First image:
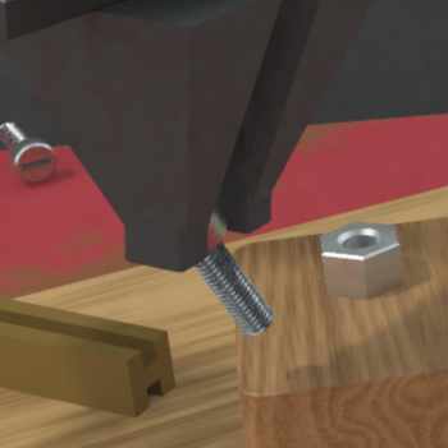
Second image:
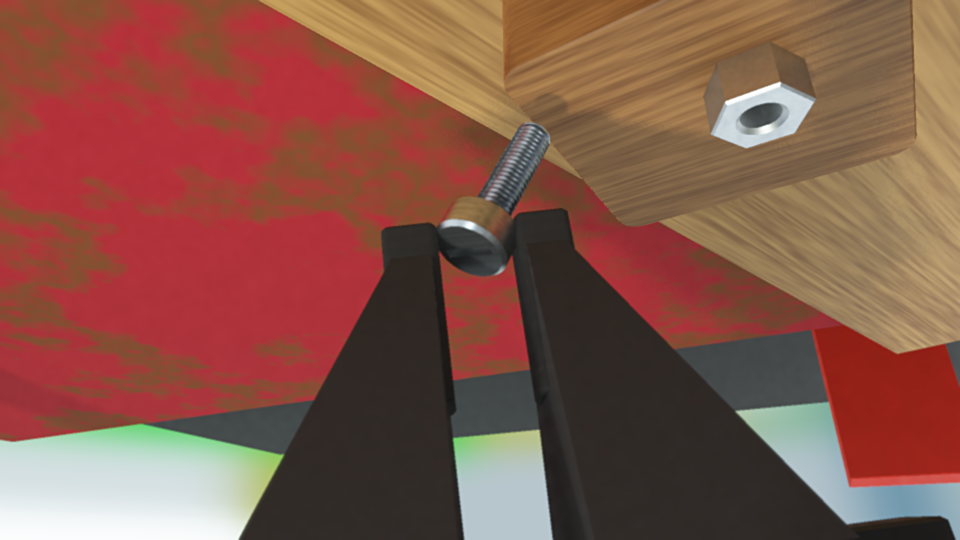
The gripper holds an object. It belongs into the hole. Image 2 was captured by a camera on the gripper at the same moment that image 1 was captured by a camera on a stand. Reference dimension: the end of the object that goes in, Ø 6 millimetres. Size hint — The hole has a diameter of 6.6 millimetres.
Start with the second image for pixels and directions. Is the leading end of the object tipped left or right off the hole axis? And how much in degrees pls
Right, 18 degrees

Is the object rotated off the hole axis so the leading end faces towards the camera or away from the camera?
Away
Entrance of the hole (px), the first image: [359, 238]
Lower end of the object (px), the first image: [259, 323]
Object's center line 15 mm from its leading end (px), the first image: [216, 264]
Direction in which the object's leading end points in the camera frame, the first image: [0.35, 0.71, 0.61]
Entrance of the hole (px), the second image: [761, 119]
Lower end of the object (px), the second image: [534, 135]
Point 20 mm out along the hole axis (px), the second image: [787, 224]
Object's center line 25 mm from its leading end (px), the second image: [474, 241]
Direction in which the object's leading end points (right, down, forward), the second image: [0.40, -0.73, 0.55]
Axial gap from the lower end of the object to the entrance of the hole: 2.2 mm
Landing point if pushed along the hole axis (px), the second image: [533, 125]
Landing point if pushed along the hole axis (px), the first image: [260, 334]
